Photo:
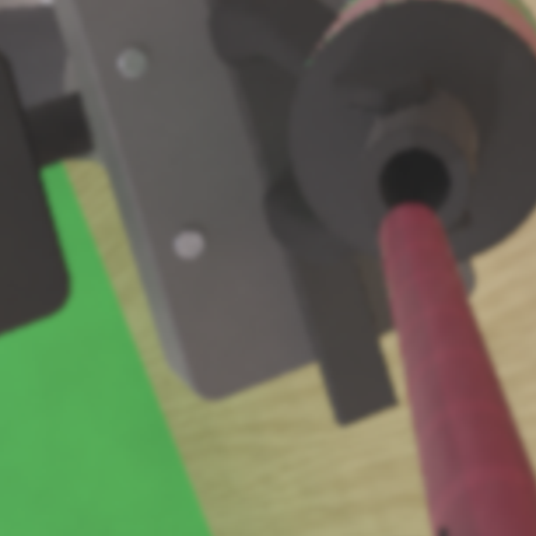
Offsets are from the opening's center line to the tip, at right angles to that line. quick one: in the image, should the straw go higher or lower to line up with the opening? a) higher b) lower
a
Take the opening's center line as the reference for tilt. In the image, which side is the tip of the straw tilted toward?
Left
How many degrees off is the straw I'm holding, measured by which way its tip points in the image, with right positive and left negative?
-5°
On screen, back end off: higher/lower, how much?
Higher, 4°
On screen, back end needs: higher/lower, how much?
Lower, 4°
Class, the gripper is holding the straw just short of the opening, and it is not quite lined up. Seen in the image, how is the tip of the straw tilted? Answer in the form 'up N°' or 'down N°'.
down 4°
